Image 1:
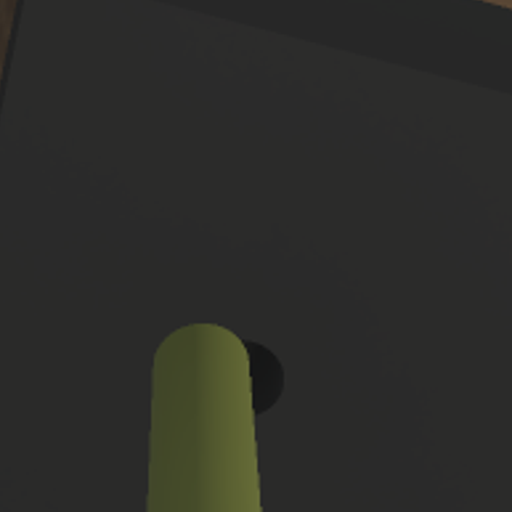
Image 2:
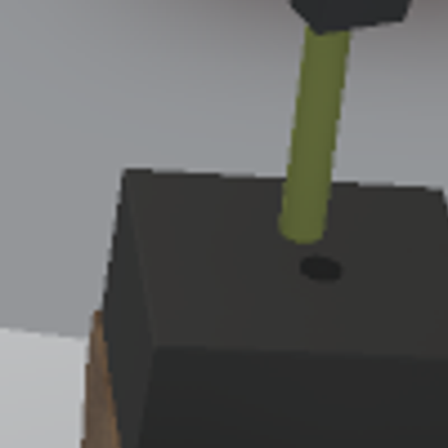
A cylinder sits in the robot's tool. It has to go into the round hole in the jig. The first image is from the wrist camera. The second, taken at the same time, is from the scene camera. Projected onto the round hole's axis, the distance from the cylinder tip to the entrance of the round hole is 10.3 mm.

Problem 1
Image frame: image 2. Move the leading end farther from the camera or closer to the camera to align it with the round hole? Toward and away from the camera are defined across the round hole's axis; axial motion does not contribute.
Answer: farther
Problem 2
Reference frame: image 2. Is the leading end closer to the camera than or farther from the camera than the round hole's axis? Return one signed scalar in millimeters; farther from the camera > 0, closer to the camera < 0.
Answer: -5.7
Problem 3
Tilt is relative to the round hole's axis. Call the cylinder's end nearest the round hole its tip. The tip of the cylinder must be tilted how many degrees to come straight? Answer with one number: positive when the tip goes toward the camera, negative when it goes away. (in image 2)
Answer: -4°
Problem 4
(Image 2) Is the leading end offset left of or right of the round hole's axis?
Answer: left
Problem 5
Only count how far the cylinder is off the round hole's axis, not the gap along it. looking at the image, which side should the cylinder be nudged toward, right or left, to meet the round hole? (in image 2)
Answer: right
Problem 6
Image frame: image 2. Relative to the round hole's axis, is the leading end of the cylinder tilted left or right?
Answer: right
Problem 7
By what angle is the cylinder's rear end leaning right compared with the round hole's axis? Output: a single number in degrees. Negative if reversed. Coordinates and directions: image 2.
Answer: -4
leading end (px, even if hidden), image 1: (201, 360)
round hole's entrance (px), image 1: (239, 379)
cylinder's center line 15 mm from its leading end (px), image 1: (202, 439)
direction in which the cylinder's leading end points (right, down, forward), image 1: [-0.28, -0.34, 0.90]
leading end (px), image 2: (300, 235)
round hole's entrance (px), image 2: (321, 268)
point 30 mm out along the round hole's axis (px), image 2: (349, 137)
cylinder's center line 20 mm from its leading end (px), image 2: (313, 141)
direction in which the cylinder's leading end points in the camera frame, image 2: [-0.16, 0.84, 0.53]
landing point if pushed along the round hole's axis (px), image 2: (291, 280)
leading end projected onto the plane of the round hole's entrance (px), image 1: (211, 312)
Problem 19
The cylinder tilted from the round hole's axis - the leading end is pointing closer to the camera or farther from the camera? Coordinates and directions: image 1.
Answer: farther
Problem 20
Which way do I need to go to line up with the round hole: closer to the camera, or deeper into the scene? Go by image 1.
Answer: Deeper into the scene.
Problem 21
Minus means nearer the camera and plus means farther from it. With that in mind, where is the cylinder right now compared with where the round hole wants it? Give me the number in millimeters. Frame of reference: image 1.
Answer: -6.6 mm
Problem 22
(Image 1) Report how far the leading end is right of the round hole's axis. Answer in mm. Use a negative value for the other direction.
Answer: -3.7
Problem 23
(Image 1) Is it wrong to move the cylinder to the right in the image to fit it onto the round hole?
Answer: No
